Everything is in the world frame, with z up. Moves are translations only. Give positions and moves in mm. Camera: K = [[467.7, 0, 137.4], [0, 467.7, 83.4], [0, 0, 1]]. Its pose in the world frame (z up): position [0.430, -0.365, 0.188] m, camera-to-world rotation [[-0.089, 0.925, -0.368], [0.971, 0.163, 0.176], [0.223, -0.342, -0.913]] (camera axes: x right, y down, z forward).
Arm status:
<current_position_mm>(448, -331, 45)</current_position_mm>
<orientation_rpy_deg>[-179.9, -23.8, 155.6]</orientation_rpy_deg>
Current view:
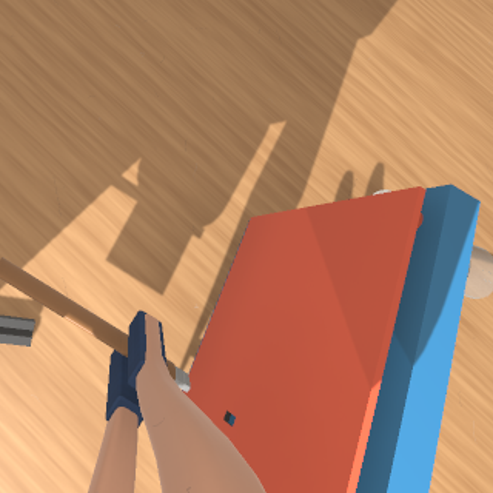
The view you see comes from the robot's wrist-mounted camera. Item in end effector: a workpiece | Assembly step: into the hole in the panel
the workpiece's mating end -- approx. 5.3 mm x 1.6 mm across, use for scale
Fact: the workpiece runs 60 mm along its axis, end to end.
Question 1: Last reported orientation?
[-179.9, -23.8, 155.6]
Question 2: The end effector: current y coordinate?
-331 mm
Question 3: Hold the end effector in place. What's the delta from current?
(0, 0, 0)
